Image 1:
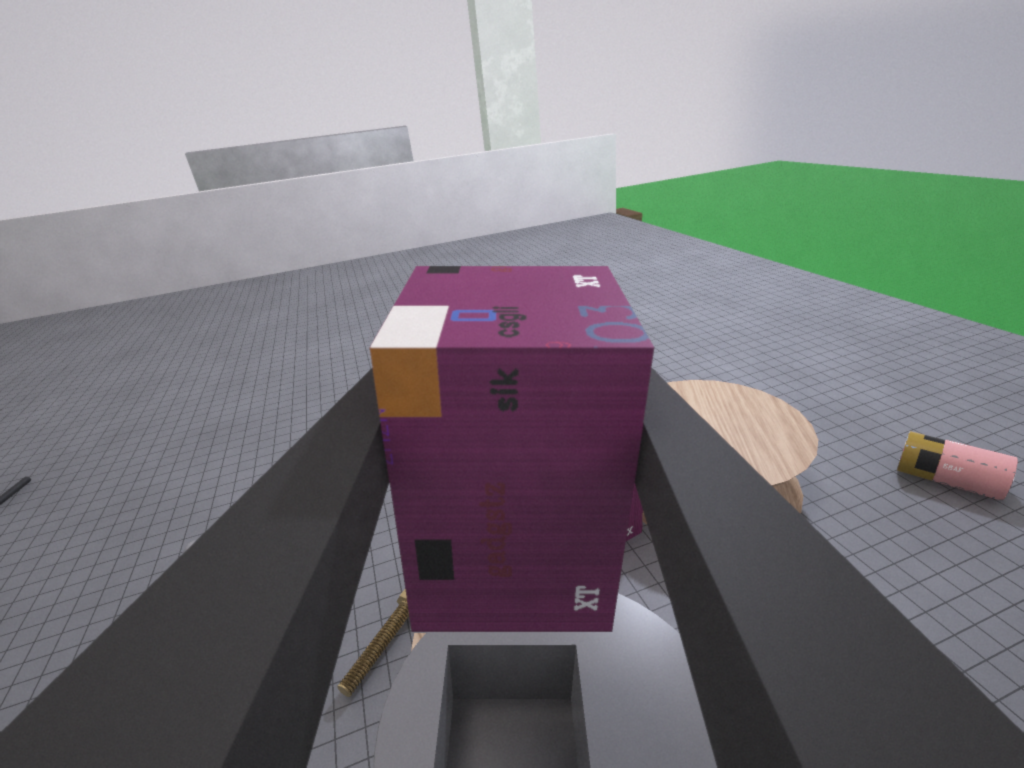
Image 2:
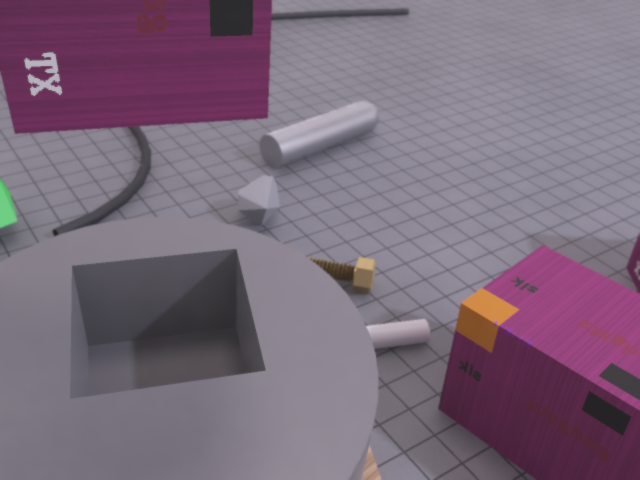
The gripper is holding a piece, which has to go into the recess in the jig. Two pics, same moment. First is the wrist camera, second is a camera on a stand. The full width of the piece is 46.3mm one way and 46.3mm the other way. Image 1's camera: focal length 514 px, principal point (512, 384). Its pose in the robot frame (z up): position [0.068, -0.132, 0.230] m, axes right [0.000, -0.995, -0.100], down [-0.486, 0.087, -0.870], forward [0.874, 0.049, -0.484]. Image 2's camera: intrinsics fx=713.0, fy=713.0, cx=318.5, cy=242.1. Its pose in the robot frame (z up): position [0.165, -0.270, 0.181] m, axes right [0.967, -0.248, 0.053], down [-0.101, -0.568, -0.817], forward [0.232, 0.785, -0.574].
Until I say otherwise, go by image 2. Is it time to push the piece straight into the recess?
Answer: Yes. It's lined up and straight, so push it straight in.
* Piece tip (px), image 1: (511, 554)
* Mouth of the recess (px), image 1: (512, 711)
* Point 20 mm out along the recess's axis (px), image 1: (512, 676)
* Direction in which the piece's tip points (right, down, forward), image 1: [0.00, 0.87, 0.49]
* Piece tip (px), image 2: (139, 68)
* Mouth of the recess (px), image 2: (163, 315)
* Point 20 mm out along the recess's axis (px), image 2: (158, 262)
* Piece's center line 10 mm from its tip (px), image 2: (134, 22)
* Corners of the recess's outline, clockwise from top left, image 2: (71, 265), (236, 248), (265, 370), (70, 398)
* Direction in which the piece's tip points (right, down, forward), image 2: [-0.08, 0.76, 0.65]
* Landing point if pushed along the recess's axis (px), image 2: (162, 315)
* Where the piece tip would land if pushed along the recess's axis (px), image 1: (512, 711)
